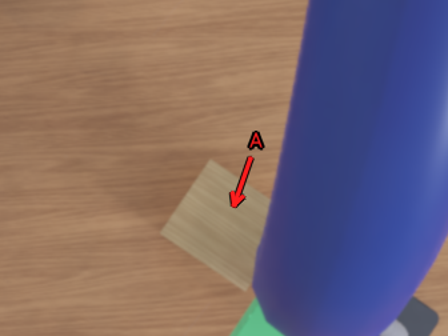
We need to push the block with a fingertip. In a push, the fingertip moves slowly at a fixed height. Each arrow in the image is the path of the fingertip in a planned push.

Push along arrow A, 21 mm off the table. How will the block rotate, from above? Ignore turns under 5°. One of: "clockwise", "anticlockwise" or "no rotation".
no rotation
